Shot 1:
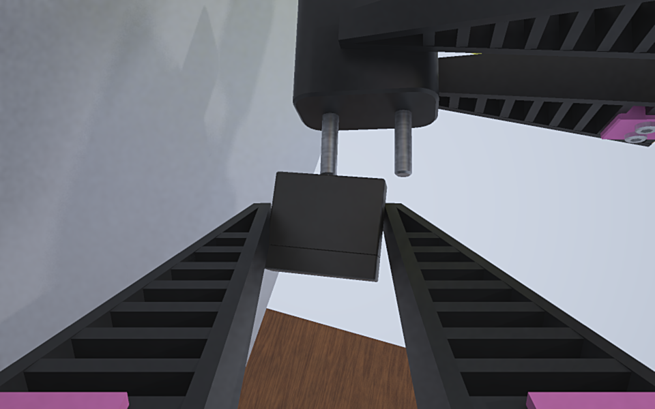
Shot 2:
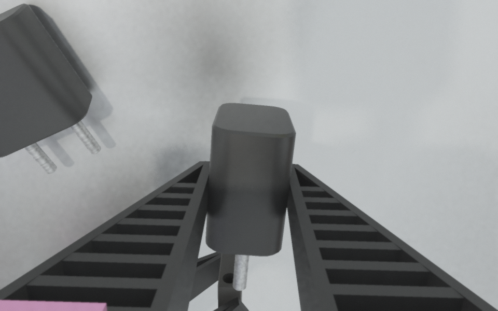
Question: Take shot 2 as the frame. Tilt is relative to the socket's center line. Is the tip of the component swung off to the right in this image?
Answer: No.
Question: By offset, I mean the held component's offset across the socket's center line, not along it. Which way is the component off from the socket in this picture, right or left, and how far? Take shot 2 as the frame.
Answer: Right, 3.1 mm
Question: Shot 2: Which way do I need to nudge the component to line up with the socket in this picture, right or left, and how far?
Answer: Left, 3.1 mm
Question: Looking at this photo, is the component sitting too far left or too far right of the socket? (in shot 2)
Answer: It's sitting too far right.
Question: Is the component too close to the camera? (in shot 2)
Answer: Yes.
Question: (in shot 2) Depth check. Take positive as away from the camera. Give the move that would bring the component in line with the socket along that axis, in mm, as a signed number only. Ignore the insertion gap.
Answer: +7.9
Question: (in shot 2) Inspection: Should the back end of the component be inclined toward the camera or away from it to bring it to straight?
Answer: The back end should be inclined 5° toward the camera.
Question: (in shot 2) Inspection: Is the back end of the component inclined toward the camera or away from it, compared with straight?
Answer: The back end is inclined 5° away from the camera.
